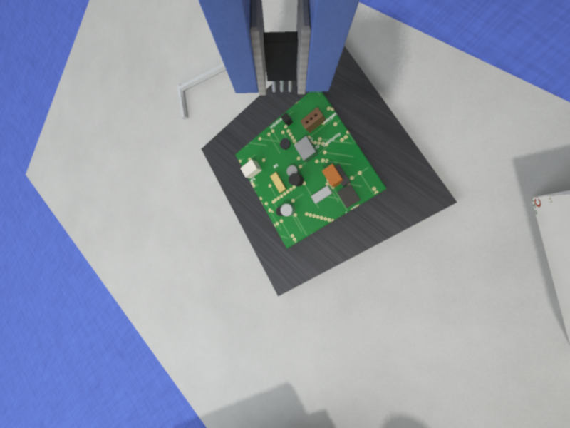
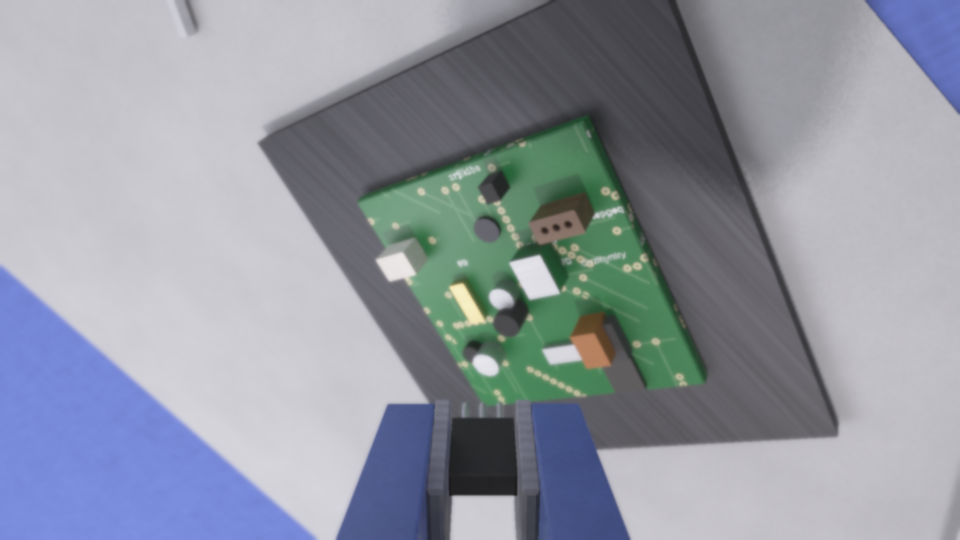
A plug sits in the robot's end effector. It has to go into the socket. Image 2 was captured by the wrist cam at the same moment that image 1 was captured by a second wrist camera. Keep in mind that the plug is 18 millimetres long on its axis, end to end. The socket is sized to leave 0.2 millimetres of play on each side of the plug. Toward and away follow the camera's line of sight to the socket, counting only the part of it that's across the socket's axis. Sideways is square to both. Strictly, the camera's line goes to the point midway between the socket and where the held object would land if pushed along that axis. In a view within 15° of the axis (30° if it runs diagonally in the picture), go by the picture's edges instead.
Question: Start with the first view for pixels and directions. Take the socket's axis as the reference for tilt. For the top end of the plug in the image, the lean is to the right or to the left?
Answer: right
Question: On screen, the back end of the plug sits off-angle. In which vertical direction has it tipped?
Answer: Up
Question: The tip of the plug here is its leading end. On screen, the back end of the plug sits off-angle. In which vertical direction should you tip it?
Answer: Down
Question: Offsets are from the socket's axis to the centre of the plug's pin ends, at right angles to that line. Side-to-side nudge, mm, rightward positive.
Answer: -2.8 mm
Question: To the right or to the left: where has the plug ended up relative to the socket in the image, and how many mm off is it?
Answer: To the right, 2.8 mm
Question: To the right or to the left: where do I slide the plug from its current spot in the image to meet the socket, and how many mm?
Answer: To the left, 2.8 mm
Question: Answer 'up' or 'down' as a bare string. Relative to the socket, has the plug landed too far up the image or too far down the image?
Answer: down
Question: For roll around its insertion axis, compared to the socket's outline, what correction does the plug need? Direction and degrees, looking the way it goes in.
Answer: Counterclockwise 27°
